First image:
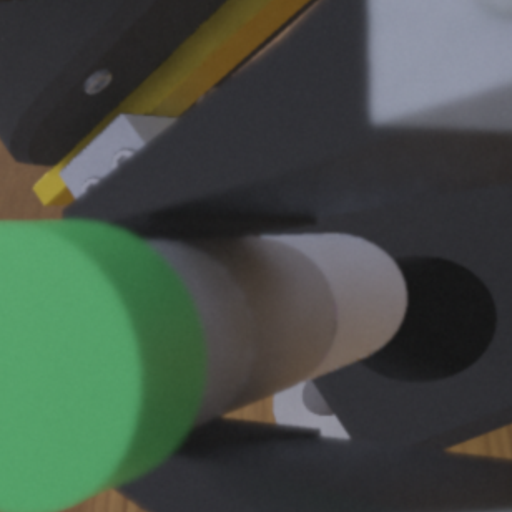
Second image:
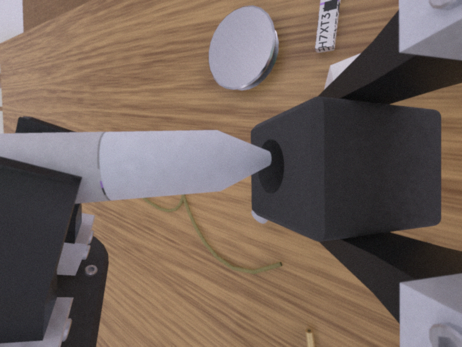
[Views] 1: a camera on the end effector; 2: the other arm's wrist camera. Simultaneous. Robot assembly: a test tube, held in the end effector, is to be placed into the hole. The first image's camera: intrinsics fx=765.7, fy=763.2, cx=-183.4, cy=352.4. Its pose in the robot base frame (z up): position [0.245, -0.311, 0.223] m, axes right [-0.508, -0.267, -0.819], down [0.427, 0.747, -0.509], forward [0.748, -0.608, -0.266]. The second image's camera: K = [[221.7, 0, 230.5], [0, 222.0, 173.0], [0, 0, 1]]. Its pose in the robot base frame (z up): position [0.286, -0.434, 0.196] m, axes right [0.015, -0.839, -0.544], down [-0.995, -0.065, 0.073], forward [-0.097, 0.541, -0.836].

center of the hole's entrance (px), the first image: (413, 319)
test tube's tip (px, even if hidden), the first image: (359, 292)
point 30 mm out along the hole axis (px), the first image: (327, 330)
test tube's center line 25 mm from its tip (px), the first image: (301, 305)
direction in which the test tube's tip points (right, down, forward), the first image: [0.75, -0.11, 0.65]
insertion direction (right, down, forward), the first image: [0.81, -0.07, 0.59]
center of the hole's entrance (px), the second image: (269, 166)
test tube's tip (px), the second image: (268, 158)
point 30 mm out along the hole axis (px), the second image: (178, 167)
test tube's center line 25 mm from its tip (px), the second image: (185, 162)
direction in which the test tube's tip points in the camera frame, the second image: [0.97, -0.06, 0.24]
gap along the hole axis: 3.8 mm
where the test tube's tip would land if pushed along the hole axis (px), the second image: (279, 158)
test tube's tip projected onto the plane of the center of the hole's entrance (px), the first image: (369, 292)

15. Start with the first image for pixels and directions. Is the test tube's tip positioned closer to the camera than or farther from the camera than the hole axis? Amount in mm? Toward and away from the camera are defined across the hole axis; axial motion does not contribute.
5.0 mm farther

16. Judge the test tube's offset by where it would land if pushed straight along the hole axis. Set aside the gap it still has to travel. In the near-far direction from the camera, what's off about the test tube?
It's too far from the camera.

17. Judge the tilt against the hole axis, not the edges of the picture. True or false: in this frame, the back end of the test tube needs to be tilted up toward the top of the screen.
True

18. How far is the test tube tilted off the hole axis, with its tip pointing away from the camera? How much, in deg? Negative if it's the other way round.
5

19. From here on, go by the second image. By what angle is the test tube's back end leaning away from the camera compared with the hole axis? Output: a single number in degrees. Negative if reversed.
4

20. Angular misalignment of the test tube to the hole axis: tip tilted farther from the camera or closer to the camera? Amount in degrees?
4° closer
